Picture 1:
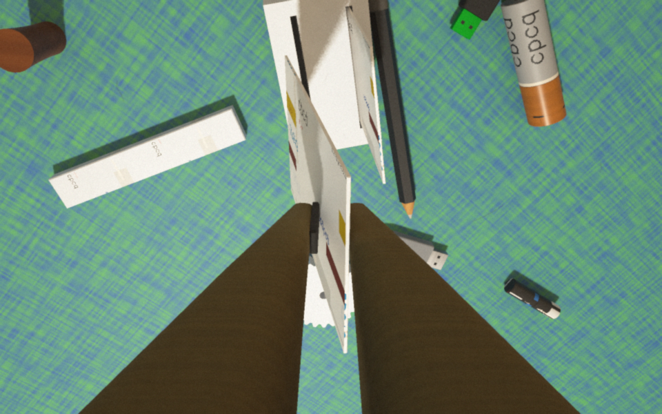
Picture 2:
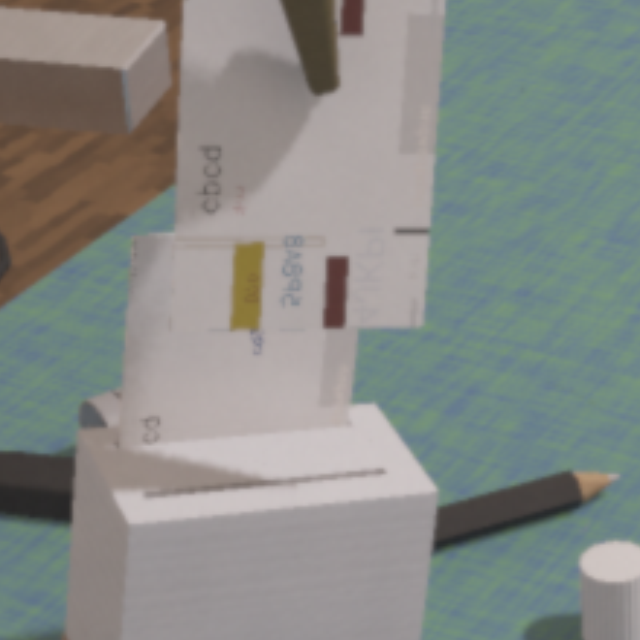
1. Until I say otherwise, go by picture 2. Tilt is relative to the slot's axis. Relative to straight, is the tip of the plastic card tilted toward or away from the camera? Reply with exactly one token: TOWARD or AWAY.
TOWARD
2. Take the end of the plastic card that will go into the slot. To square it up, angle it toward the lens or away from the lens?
Away from the lens
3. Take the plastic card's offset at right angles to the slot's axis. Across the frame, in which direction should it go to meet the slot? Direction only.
left
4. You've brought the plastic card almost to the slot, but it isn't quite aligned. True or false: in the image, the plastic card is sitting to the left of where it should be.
False
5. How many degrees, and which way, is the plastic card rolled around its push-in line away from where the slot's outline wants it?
8° clockwise.
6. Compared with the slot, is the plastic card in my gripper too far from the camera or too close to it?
It's too close to the camera.
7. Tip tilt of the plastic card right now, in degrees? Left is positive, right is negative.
-2°
